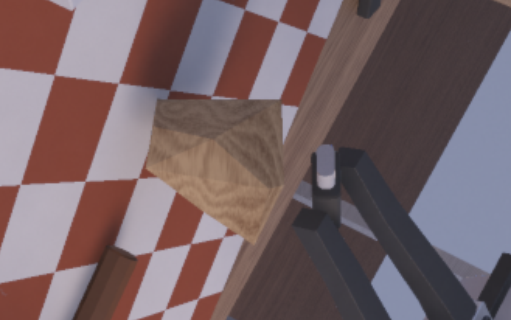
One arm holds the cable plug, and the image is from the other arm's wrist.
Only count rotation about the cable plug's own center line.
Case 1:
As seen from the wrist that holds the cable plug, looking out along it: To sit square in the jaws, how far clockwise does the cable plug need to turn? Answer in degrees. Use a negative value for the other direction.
-30
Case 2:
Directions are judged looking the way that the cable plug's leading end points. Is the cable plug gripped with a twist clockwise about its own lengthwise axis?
Yes
